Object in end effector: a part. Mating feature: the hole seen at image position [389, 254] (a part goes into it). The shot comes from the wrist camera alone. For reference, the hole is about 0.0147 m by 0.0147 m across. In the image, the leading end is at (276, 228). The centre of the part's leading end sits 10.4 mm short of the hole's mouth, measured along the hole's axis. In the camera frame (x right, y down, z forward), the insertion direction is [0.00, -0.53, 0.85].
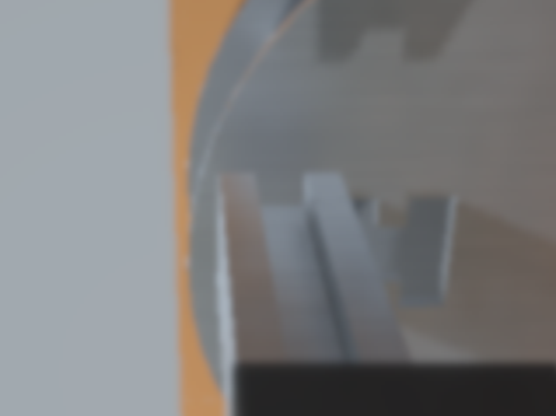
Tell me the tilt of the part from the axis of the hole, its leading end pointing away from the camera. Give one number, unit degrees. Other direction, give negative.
3

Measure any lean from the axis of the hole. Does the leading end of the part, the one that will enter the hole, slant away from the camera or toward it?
away
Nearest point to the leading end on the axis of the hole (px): (403, 294)
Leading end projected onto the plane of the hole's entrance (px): (270, 191)
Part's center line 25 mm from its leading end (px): (297, 330)

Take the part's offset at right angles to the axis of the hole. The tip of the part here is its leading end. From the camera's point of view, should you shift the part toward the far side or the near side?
The far side

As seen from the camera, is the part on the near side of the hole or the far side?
near

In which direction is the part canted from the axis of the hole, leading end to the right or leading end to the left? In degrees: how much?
Left, 1°

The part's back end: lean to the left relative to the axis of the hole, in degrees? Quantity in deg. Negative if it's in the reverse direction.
-1
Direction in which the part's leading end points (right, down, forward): [0.00, -0.48, 0.88]
